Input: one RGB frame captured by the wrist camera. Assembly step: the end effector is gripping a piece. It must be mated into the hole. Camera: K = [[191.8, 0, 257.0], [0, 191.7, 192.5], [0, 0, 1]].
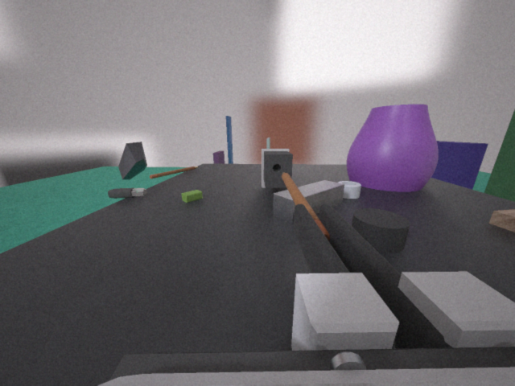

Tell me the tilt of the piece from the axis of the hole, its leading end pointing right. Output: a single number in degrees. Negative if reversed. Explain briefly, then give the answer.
Leading end at [283, 172]
50 mm back along its center line: [291, 186]
If it were straight, that would be at [291, 184]
The difference has a component of 0.0 px left
At about 1.16 px/mm, that's 0.0 / 1.16 = 0.0 mm
Its back end leans asin(0.0 / 50) = 0° that way
Final answer: 0
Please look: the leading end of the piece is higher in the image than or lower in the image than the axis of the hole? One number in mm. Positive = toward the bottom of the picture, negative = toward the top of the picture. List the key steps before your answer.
Leading end at [283, 172], hole at [276, 168]
Gap along the axis ≈ 42.1 mm
Pushed straight in, it lands at [278, 166]
Its miss has a component of 1.9 px toward the top of the picture
Scale that way ≈ 0.75 px/mm
Offset = 1.9 / 0.75 = 2.5 mm
Final answer: -2.5
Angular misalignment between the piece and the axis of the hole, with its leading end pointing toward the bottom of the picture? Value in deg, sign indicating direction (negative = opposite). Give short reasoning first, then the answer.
Leading end at [283, 172]
50 mm back along its center line: [291, 186]
If it were straight, that would be at [291, 184]
The difference has a component of 2.0 px toward the bottom of the picture
At about 1.13 px/mm, that's 2.0 / 1.13 = 1.8 mm
Its back end leans asin(1.8 / 50) = 2° that way, so its leading end points toward the top of the picture
Final answer: -2
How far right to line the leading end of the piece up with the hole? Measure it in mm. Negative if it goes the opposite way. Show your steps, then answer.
Leading end at [283, 172], hole at [276, 168]
Gap along the axis ≈ 42.1 mm
Pushed straight in, it lands at [278, 166]
Its miss has a component of 1.7 px right
Scale that way ≈ 0.76 px/mm
Offset = 1.7 / 0.76 = 2.2 mm
Final answer: -2.2
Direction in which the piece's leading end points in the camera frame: [-0.01, -0.33, 0.94]
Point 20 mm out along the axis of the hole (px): [278, 170]
